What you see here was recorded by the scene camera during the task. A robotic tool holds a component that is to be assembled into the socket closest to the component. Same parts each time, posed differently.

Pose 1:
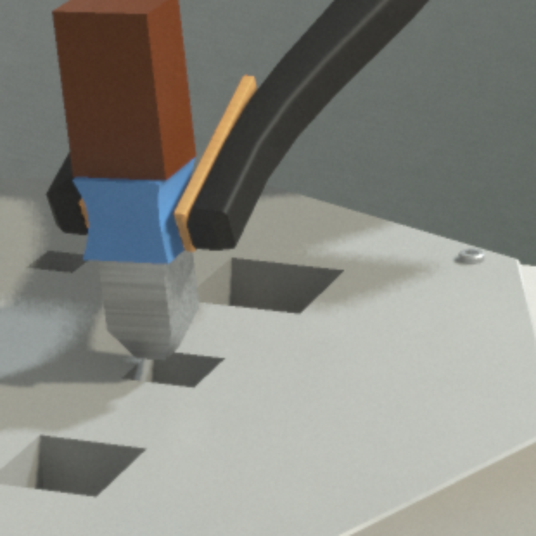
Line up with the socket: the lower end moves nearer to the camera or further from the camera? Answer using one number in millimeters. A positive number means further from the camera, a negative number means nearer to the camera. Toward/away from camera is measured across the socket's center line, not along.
-1.1
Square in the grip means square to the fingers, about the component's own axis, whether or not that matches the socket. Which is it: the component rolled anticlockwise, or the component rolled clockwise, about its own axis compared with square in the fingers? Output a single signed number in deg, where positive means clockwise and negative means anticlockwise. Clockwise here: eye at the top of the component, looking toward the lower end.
0
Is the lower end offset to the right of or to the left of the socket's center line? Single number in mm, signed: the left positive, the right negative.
+2.5
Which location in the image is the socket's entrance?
(173, 368)
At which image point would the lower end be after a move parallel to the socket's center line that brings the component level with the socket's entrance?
(158, 366)

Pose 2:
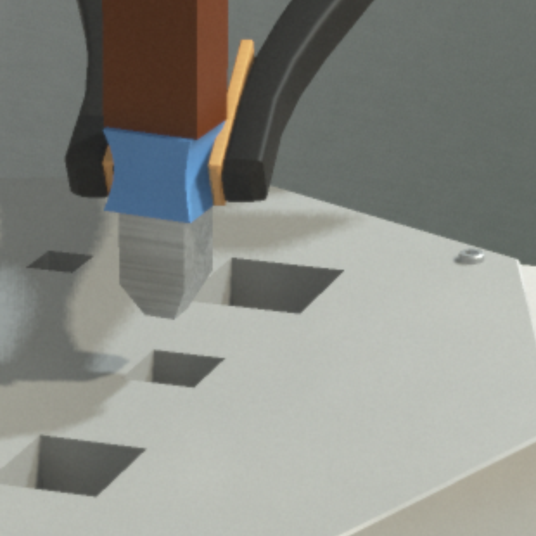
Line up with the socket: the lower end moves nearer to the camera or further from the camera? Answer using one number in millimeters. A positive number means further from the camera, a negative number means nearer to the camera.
-1.3
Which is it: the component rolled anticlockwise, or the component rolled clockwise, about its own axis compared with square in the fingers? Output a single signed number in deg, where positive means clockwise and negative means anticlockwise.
+13
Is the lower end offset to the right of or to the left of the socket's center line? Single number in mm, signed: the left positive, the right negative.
+0.8
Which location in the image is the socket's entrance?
(173, 368)
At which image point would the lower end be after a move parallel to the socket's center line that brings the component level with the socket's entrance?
(168, 365)
